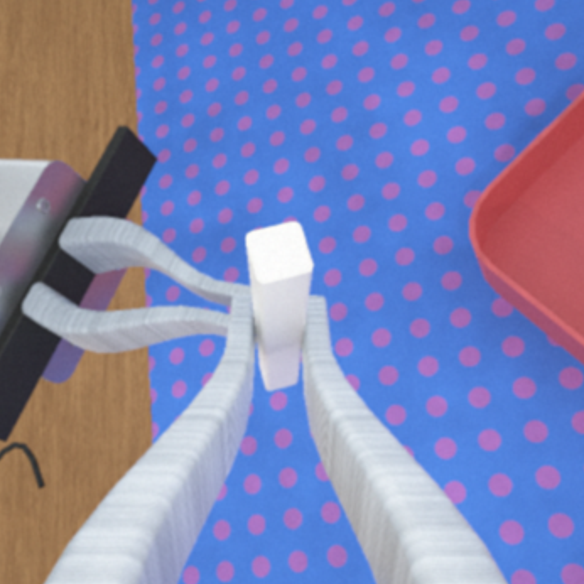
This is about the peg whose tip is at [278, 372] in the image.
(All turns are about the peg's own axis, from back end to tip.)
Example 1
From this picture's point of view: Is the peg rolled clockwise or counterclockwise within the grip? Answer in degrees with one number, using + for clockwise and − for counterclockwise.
-16
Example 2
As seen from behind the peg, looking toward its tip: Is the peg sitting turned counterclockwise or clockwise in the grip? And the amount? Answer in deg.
counterclockwise, 16 degrees
